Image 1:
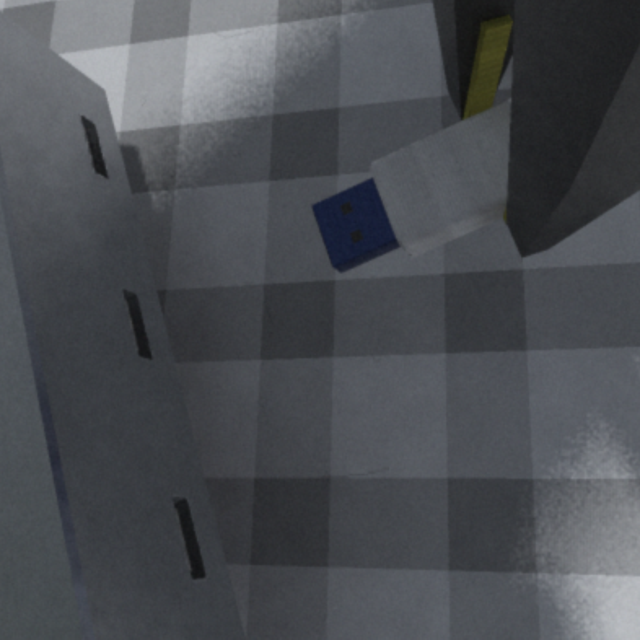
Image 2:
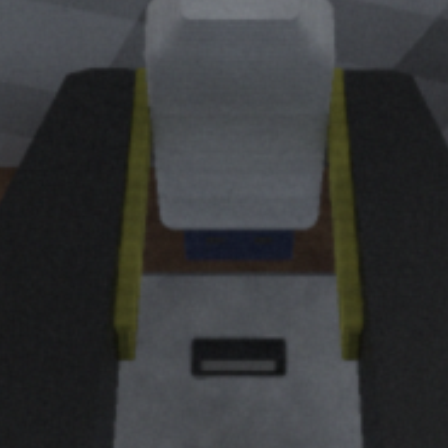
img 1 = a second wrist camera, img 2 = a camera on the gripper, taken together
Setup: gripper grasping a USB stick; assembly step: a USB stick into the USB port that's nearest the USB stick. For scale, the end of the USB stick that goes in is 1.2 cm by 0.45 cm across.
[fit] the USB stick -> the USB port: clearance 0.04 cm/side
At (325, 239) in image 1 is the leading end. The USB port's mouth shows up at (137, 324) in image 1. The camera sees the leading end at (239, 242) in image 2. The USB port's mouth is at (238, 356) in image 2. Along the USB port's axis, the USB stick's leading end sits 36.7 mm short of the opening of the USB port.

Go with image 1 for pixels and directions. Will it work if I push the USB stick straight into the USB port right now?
Yes. It's lined up and straight, so slide it straight in.
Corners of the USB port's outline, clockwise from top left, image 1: (121, 287), (136, 294), (153, 360), (137, 356)
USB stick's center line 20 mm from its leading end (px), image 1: (433, 191)
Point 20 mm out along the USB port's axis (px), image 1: (238, 278)
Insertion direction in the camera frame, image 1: [-0.90, 0.41, 0.14]
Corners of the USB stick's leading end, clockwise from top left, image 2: (186, 224), (292, 224), (292, 261), (185, 261)
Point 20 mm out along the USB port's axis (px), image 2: (238, 299)
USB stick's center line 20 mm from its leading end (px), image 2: (239, 160)
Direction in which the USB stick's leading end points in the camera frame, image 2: [-0.02, 0.58, 0.82]
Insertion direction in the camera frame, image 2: [-0.02, 0.58, 0.82]
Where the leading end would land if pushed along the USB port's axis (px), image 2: (238, 356)
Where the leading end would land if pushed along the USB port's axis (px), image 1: (137, 324)
